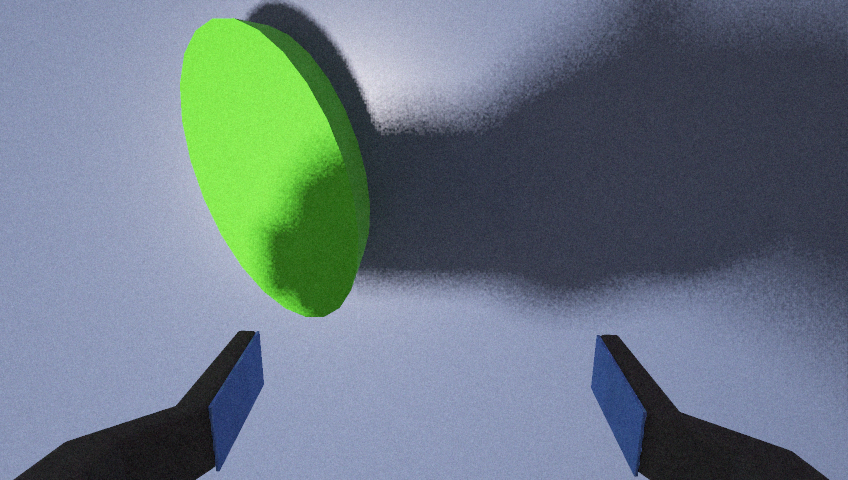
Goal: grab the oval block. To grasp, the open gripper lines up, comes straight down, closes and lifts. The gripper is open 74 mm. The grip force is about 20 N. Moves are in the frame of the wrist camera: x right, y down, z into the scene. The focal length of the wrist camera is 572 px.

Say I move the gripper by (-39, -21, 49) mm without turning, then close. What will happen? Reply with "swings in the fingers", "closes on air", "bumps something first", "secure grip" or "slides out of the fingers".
secure grip
